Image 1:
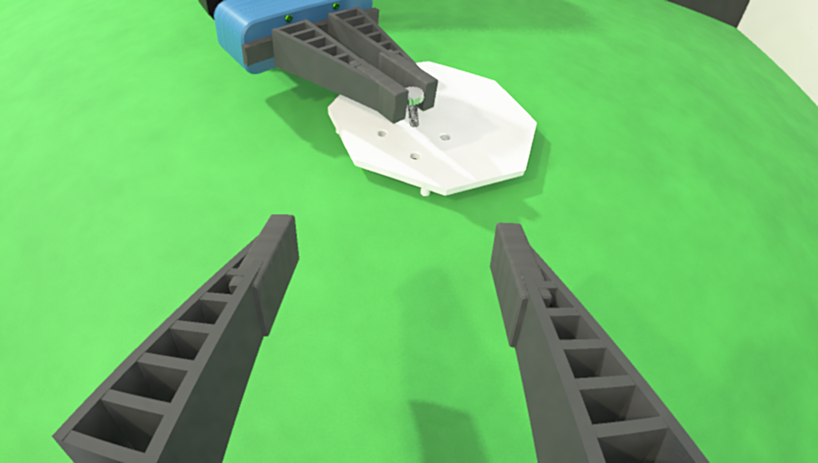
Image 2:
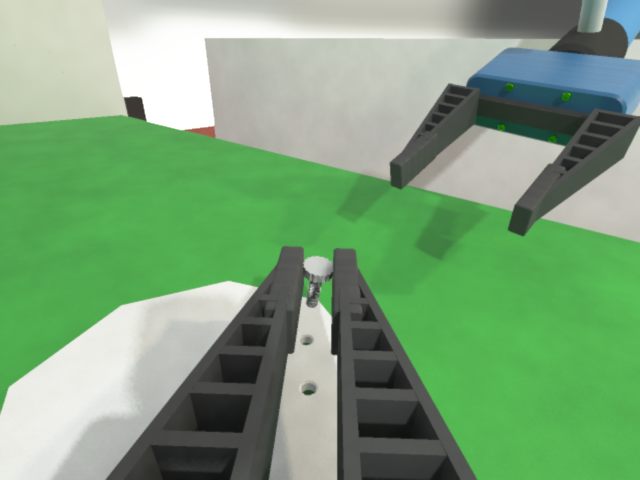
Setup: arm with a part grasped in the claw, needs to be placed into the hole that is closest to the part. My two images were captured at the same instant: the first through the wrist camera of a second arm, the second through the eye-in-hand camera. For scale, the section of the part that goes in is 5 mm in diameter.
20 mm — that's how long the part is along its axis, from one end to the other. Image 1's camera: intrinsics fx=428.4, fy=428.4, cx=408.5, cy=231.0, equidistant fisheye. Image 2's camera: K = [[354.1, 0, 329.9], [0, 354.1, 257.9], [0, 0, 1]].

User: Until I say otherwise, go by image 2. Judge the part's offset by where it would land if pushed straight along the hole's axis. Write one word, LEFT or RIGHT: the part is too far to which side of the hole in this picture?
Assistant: RIGHT
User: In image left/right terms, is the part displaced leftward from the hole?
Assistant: No
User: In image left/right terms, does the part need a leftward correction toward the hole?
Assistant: Yes
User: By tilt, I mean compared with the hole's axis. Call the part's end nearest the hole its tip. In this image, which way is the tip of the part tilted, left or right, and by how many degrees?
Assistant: Left, 7.2 degrees
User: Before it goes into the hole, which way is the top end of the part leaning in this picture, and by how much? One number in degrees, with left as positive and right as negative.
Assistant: -7.2°
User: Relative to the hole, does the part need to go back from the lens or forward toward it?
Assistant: Back from the lens, 2 mm.
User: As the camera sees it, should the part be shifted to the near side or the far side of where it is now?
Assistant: the far side
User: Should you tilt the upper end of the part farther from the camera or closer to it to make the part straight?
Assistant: farther
